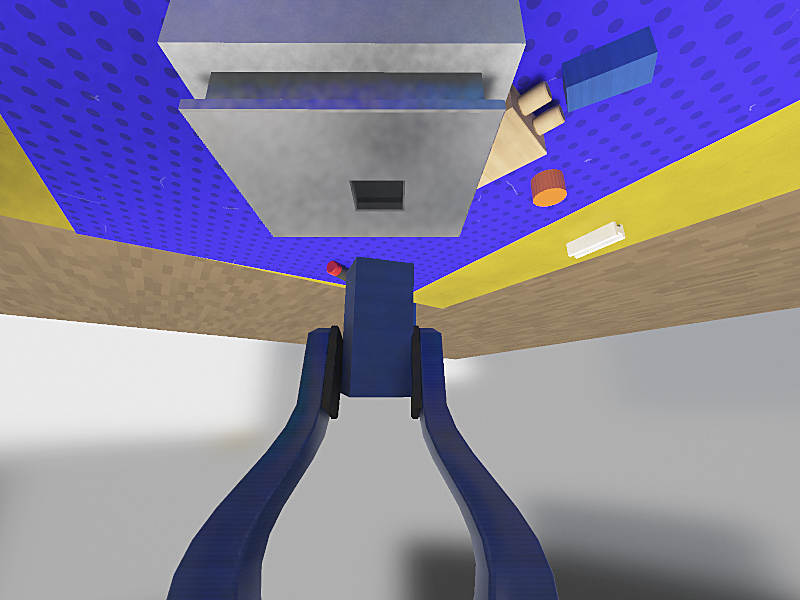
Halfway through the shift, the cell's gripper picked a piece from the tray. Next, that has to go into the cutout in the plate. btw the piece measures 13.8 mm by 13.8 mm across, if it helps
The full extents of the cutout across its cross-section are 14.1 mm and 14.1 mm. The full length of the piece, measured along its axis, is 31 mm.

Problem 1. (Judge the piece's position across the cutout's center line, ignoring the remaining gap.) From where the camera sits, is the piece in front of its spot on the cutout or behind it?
in front

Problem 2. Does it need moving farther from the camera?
Yes.

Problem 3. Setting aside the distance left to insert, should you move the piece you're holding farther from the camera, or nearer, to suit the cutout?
Farther

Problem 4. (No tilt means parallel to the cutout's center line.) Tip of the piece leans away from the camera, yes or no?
No

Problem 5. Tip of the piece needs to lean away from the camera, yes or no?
Yes

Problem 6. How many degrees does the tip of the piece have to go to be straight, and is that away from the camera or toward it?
6°, away from the camera
